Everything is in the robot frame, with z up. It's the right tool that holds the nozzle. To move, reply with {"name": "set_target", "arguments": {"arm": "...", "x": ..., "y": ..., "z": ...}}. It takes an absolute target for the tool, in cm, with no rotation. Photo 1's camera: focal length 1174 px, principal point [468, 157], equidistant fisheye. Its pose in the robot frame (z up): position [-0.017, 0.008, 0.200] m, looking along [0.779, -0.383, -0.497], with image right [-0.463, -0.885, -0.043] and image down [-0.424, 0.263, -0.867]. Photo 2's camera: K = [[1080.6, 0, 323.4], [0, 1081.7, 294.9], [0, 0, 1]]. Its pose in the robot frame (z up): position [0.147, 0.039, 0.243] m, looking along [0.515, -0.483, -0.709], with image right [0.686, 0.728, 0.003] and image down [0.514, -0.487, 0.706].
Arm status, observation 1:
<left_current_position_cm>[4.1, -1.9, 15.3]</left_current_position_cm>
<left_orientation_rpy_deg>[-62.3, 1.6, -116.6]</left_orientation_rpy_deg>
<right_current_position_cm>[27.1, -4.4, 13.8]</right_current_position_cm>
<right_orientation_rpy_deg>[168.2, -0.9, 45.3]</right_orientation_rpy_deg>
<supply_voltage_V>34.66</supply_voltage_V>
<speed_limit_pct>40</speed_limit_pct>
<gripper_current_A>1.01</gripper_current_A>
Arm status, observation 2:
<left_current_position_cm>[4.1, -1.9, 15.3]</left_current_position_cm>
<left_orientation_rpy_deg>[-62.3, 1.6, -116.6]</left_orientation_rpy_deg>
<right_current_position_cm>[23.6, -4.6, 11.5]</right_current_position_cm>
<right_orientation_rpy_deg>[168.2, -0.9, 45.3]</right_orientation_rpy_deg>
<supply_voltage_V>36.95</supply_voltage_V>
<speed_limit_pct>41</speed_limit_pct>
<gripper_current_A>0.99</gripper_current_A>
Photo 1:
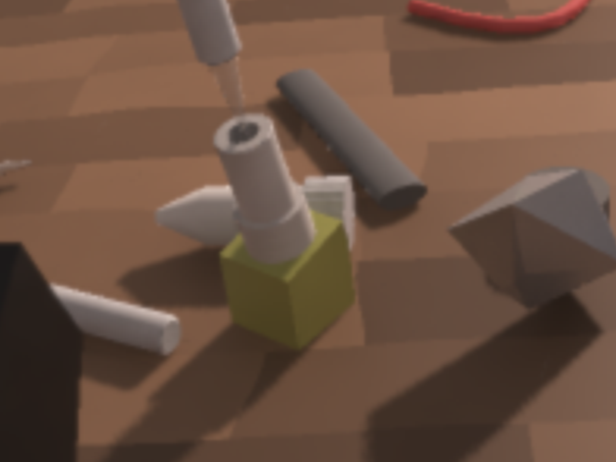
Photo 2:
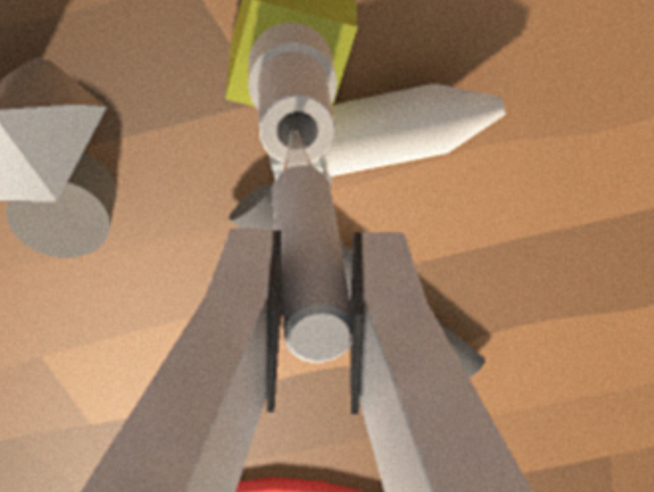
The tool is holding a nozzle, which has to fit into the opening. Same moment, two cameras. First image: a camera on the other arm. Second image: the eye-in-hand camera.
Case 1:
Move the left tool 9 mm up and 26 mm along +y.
{"name": "set_target", "arguments": {"arm": "left", "x": 4.1, "y": 0.7, "z": 16.2}}

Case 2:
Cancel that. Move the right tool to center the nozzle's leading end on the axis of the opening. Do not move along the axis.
{"name": "set_target", "arguments": {"arm": "right", "x": 23.6, "y": -4.5, "z": 11.5}}
